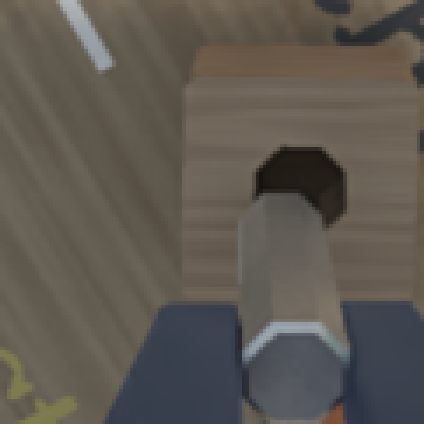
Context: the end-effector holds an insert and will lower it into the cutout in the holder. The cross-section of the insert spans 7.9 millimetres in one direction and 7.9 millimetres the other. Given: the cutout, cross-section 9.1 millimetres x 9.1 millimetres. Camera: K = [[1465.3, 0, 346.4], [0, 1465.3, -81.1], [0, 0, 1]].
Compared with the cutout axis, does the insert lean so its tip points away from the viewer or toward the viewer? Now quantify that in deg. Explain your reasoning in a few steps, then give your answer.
Tip at (280, 231)
30 mm back along its center line: (293, 351)
If it were straight, that would be at (274, 365)
The difference has a component of 13.3 px toward the viewer
At about 12.53 px/mm, that's 13.3 / 12.53 = 1.1 mm
Its tail end leans asin(1.1 / 30) = 2° that way, so its tip points away from the viewer
Answer: away, 2°
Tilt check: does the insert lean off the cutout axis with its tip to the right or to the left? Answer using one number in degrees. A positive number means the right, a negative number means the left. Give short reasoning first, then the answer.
Tip at (280, 231)
30 mm back along its center line: (293, 351)
If it were straight, that would be at (274, 365)
The difference has a component of 18.2 px to the right
At about 13.16 px/mm, that's 18.2 / 13.16 = 1.4 mm
Its tail end leans asin(1.4 / 30) = 3° that way, so its tip points to the left
Answer: -3
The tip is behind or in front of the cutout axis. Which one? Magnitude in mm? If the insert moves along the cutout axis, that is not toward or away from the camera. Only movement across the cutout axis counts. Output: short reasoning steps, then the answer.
Tip at (280, 231), cutout at (300, 192)
Gap along the axis ≈ 2.0 mm
Pushed straight in, it lands at (280, 224)
Its miss has a component of 32.5 px away from the viewer
Scale that way ≈ 9.9 px/mm
Offset = 32.5 / 9.9 = 3.3 mm
Answer: behind, 3.3 mm
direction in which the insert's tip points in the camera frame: [-0.08, -0.10, 0.99]
